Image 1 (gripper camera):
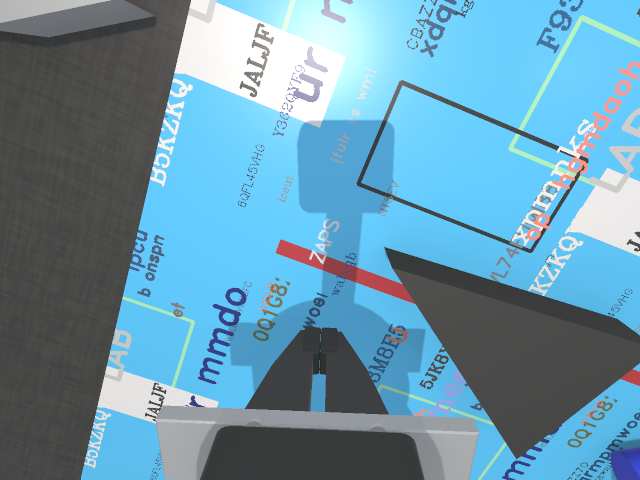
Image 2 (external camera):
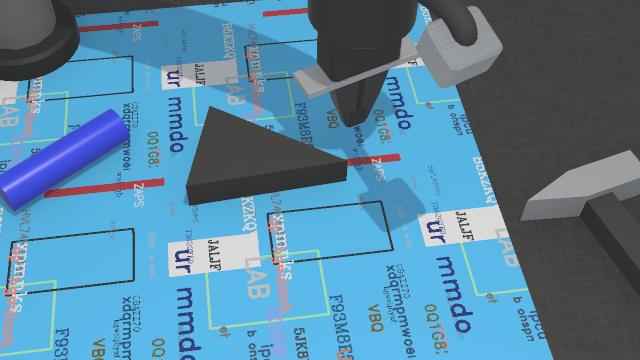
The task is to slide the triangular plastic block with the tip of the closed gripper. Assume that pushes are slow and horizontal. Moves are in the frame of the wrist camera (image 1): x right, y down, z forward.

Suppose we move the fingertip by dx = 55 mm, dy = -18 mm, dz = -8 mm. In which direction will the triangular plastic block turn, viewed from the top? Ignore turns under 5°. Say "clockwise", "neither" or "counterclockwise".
clockwise

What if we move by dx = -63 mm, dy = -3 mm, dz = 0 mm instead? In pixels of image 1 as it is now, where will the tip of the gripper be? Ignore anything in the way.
[175, 329]
